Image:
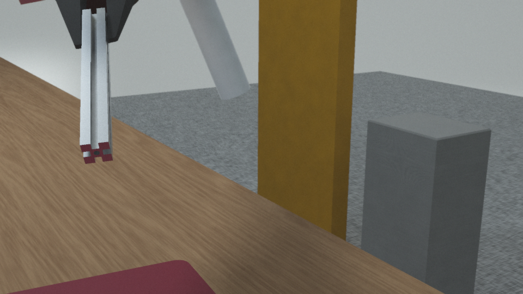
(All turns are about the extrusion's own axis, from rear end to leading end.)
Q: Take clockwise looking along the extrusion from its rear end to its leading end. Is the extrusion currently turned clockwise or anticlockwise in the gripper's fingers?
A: anticlockwise
